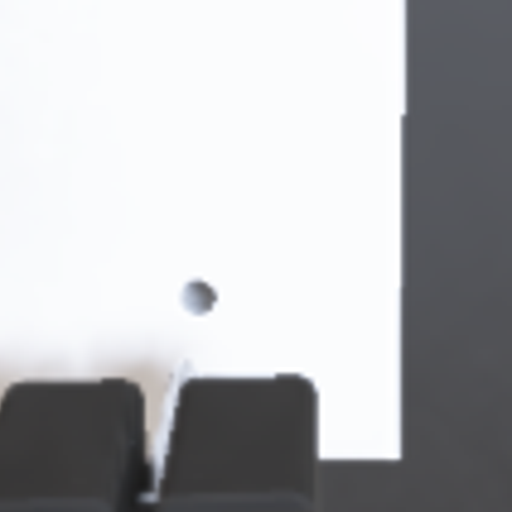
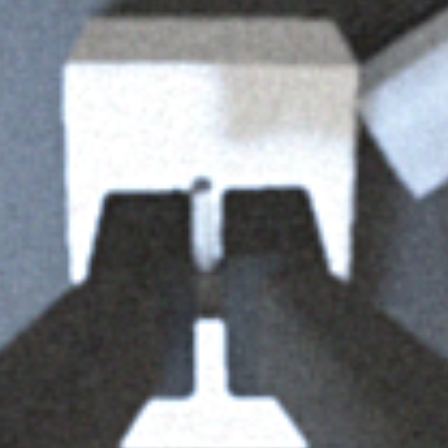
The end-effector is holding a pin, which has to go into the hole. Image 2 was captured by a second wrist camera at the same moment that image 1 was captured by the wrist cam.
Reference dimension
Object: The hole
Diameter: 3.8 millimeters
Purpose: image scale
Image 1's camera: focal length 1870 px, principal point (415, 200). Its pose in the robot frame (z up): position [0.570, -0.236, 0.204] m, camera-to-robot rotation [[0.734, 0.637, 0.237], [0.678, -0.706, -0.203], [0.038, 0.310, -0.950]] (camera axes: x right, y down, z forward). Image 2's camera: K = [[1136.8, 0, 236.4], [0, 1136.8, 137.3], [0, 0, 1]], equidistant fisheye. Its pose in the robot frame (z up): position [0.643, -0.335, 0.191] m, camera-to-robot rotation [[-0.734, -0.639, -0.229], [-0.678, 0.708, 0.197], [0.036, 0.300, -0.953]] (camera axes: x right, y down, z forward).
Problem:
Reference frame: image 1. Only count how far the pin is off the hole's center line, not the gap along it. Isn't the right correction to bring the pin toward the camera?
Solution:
Yes
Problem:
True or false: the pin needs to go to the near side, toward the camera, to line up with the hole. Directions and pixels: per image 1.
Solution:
True
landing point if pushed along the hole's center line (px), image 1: (196, 323)
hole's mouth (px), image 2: (202, 186)
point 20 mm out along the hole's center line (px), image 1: (179, 382)
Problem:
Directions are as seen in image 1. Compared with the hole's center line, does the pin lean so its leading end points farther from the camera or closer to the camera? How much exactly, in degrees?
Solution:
Unclear from this view: somewhere between 24 degrees closer and 5 degrees farther. A closer look or another angle would help.
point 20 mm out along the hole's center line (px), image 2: (203, 239)
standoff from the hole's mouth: 9.3 mm
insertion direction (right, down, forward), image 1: [-0.04, -0.31, 0.95]
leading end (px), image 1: (188, 360)
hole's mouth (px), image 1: (196, 299)
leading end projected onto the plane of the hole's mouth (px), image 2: (203, 171)
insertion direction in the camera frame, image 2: [-0.04, -0.30, 0.95]
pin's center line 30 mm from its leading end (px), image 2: (208, 284)
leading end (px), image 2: (204, 193)
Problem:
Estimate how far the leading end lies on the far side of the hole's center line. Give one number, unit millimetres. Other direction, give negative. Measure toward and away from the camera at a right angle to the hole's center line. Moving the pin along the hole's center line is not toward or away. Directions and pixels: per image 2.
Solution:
-2.4
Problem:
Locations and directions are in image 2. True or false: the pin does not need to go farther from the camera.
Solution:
False
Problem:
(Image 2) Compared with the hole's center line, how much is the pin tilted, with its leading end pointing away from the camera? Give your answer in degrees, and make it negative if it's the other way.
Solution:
0
